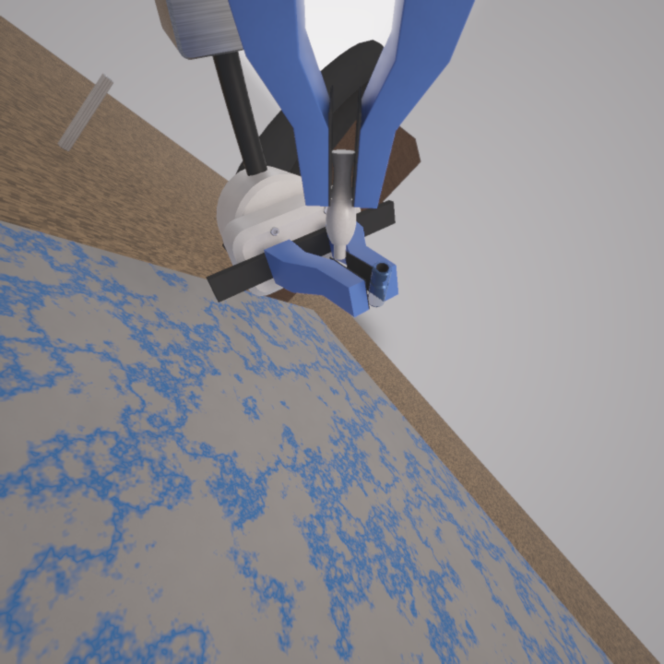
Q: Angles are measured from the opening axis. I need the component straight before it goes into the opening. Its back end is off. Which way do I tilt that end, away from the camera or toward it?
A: Toward the camera.

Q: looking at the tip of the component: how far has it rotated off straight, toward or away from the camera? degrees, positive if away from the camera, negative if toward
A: -23.2°

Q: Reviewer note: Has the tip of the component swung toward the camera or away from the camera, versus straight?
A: The tip has swung 23.2° toward the camera.

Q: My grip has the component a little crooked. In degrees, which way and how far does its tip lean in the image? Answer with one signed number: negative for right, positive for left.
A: -2.4°

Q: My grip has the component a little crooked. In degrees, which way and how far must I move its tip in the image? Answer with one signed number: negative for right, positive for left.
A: 2.4°

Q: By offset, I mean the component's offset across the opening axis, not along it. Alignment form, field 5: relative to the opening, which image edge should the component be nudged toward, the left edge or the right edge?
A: Right edge

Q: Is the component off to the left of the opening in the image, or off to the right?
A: It's off to the left.
